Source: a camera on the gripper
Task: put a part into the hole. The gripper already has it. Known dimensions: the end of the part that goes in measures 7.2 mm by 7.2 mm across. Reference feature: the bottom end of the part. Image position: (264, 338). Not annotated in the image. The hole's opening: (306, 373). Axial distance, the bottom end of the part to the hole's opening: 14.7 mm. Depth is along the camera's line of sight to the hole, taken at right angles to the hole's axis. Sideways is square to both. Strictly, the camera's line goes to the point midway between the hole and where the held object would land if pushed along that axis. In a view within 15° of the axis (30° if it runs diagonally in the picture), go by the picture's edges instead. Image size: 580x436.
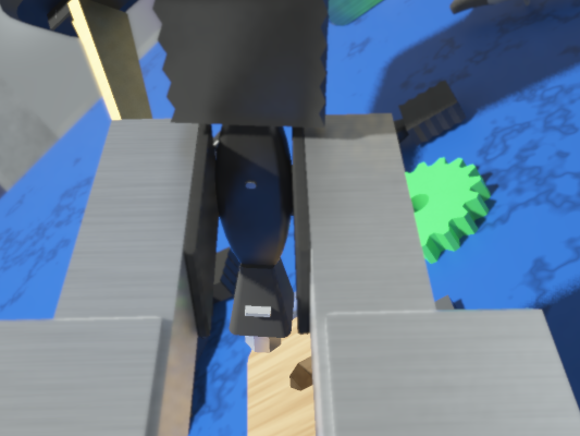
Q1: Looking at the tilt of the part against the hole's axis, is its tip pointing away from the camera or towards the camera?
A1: Away

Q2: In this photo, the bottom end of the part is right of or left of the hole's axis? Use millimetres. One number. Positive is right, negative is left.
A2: -1.5

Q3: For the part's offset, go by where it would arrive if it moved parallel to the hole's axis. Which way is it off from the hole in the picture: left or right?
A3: Left

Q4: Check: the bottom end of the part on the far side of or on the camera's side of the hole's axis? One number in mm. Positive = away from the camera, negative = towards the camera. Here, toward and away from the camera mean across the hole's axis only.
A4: -1.5

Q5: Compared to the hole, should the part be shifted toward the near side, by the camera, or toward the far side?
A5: Toward the far side, 1.5 mm.
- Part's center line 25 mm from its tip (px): (259, 254)
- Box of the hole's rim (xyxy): [289, 356, 322, 390]
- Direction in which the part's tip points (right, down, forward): [0.02, 0.75, 0.66]
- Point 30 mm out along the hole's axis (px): (222, 280)
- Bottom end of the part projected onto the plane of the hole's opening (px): (303, 381)
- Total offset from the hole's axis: 2.1 mm
